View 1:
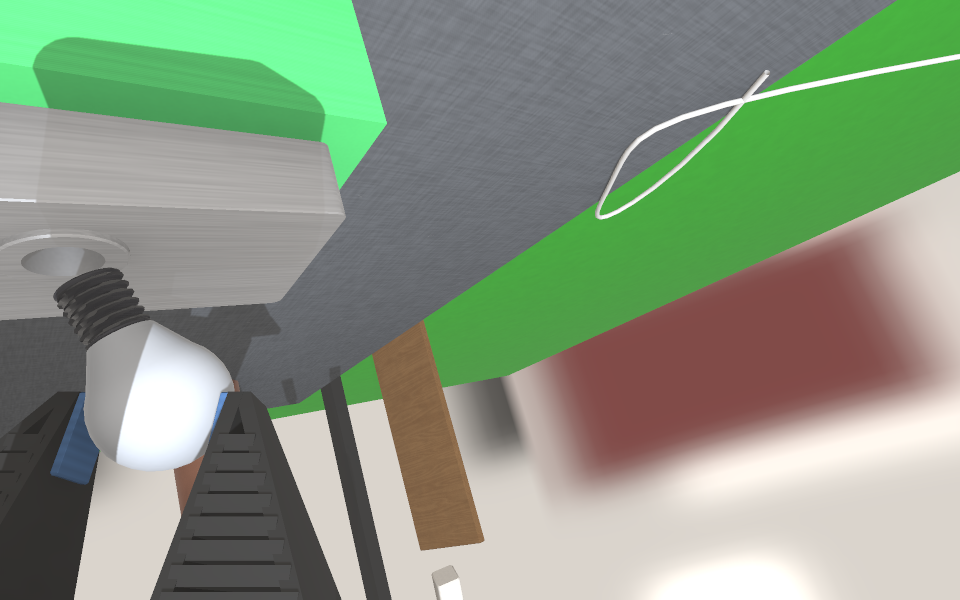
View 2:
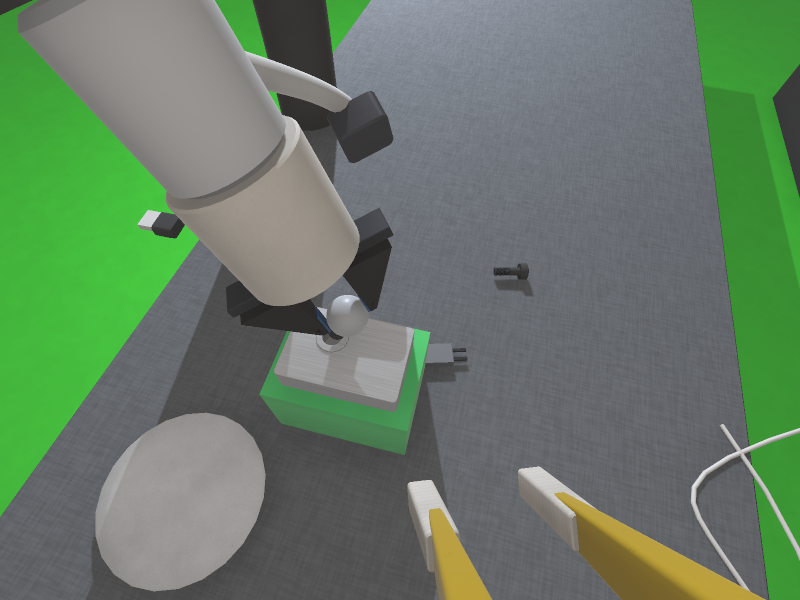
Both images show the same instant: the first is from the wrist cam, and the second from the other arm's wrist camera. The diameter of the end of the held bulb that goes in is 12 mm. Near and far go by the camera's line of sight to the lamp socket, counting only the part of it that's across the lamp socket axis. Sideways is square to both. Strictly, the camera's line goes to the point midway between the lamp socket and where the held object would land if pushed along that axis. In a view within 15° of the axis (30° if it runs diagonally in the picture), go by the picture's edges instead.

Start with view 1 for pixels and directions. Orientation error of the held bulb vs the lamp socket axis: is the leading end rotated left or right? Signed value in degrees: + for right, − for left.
-21
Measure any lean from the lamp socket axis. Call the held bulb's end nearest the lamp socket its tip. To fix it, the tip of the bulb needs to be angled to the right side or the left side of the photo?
It needs to be angled to the right side.
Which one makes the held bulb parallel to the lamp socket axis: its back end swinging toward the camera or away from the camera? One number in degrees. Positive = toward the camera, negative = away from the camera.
3
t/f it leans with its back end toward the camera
false
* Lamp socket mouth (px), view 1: (64, 262)
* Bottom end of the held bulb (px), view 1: (87, 283)
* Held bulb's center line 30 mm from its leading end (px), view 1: (173, 418)
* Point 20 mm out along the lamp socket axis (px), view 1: (74, 363)
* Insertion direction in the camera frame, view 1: [-0.29, -0.92, 0.26]
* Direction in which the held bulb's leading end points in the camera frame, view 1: [-0.54, -0.84, -0.01]
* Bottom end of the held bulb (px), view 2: (336, 331)
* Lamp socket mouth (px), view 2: (332, 336)
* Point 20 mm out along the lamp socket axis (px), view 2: (328, 320)
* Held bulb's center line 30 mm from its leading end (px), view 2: (349, 313)
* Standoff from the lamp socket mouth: 5.2 mm
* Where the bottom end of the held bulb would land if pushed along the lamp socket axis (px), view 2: (337, 335)
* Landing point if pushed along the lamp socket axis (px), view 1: (84, 258)
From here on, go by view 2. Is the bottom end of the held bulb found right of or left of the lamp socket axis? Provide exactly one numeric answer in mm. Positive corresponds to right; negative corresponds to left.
3.4
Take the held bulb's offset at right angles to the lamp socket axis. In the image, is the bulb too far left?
No
